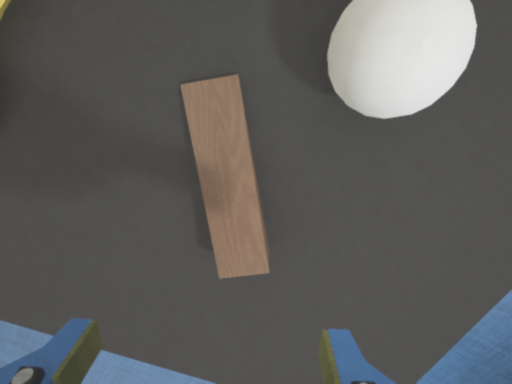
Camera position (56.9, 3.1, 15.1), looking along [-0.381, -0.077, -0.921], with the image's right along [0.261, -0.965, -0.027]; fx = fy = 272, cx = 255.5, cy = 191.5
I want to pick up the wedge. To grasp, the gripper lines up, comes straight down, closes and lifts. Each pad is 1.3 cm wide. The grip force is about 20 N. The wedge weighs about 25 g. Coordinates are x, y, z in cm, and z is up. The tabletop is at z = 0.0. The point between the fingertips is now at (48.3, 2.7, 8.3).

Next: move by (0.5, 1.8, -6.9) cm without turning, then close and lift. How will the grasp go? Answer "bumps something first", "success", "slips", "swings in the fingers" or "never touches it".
success

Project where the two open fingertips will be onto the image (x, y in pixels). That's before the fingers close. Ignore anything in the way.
(134, 216) and (269, 220)

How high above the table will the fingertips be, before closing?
1.4 cm
